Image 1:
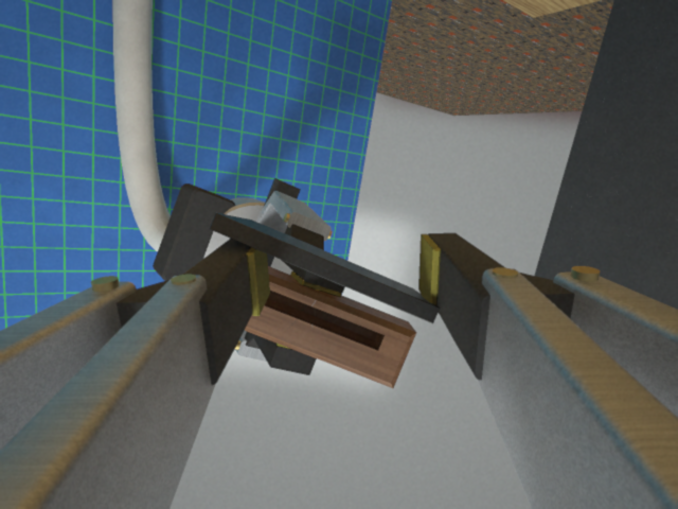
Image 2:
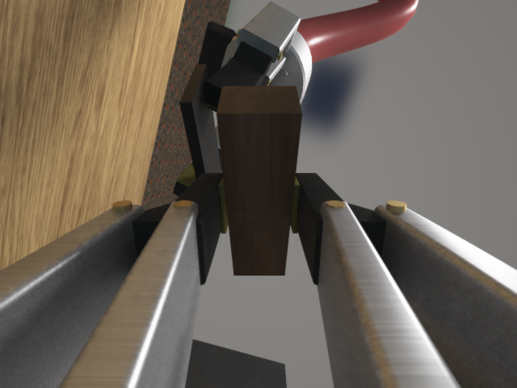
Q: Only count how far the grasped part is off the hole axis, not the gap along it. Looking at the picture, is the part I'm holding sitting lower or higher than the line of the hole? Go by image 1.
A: higher
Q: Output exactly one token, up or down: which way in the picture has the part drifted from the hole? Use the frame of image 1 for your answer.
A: up
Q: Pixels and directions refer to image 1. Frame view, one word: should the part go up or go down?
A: down
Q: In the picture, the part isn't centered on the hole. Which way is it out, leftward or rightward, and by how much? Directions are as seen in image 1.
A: Rightward, 11.2 mm
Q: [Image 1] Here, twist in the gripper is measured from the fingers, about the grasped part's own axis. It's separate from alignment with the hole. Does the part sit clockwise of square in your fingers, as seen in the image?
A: Yes
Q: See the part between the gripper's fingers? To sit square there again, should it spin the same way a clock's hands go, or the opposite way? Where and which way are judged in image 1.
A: It should spin the opposite way to a clock's hands, by 24°.
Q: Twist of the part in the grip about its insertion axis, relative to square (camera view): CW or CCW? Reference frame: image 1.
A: CW
